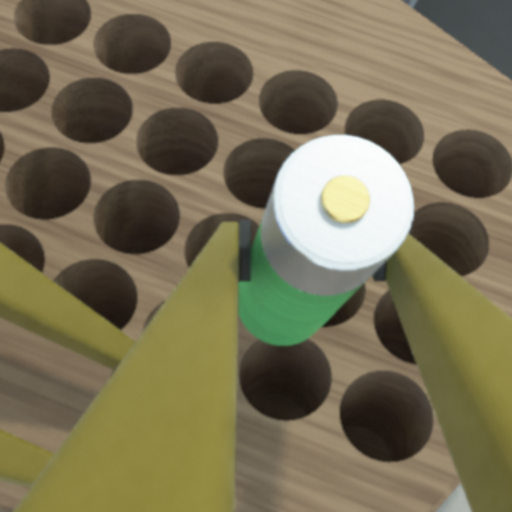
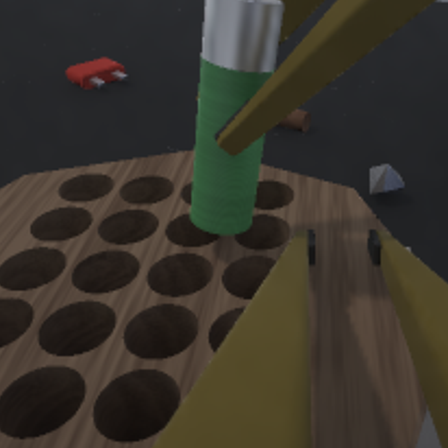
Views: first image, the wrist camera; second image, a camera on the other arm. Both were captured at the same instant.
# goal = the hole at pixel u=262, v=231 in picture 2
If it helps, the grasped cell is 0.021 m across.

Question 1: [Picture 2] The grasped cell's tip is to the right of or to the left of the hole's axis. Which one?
Left

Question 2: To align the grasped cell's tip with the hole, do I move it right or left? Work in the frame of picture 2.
Right

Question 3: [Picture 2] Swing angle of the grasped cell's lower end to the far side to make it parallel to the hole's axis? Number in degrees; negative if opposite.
6

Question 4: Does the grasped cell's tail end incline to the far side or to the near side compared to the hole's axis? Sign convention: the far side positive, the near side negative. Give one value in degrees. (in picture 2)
6

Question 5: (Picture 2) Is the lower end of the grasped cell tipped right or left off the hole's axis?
Left

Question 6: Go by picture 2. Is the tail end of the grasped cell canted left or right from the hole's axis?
Right

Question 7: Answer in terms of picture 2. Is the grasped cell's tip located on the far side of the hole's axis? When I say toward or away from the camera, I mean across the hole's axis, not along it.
No

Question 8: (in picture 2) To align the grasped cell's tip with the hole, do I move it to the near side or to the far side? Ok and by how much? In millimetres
4.3 mm to the far side
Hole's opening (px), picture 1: (285,375)
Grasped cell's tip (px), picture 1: (281,300)
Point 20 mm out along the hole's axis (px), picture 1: (292,344)
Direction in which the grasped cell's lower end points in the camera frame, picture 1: [-0.11, 0.24, 0.96]
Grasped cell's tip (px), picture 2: (221,219)
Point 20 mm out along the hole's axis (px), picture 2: (260,184)
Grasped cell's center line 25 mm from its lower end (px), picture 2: (228,151)
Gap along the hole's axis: 9.6 mm
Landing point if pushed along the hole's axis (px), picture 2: (223,241)
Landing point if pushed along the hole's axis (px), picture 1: (278,316)
